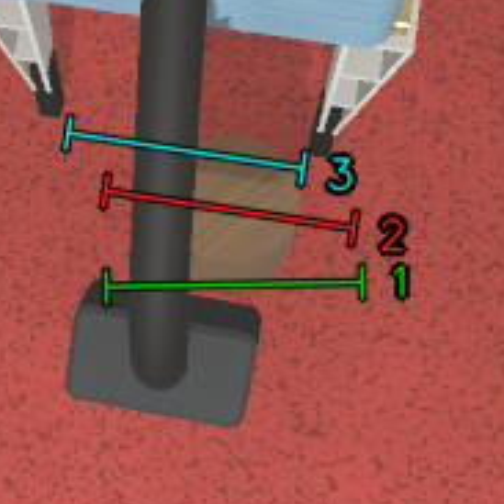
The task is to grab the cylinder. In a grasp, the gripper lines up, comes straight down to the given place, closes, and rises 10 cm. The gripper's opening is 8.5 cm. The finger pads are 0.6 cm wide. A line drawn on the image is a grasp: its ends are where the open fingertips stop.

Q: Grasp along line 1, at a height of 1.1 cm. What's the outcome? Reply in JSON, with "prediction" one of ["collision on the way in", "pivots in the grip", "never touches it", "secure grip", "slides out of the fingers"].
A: {"prediction": "slides out of the fingers"}
